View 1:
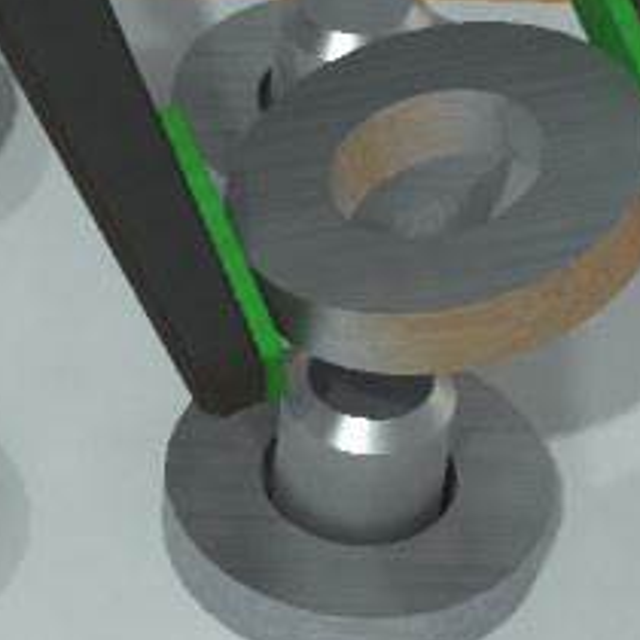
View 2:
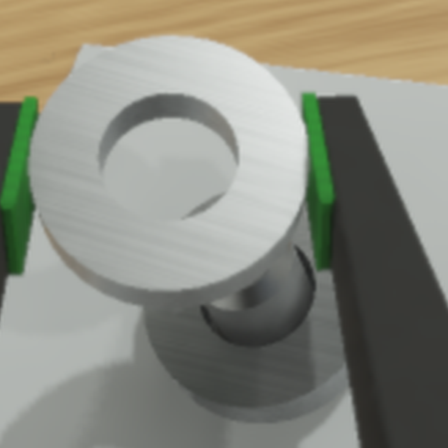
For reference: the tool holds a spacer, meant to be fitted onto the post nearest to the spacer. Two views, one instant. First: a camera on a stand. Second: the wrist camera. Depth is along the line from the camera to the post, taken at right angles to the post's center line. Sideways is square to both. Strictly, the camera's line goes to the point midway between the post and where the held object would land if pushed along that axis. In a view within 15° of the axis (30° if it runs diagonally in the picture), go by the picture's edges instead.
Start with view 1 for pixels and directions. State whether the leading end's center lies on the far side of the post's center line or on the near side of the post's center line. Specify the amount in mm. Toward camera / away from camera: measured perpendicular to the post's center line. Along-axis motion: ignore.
near side, 0.3 mm
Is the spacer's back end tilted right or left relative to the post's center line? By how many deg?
left, 15°
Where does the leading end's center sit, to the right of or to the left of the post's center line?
right
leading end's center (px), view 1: [449, 225]
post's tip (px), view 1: [371, 375]
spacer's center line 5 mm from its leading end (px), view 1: [439, 179]
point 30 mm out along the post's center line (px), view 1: [406, 95]
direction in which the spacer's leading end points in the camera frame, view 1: [0.27, 0.62, 0.73]
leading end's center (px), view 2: [170, 178]
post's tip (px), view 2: [236, 252]
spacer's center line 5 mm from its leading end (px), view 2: [169, 161]
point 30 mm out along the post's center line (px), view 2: [174, 140]
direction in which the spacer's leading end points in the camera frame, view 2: [0.02, 0.56, 0.83]
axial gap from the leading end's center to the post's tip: 17.7 mm
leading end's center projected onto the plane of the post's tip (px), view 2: [206, 240]
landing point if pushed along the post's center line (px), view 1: [426, 384]
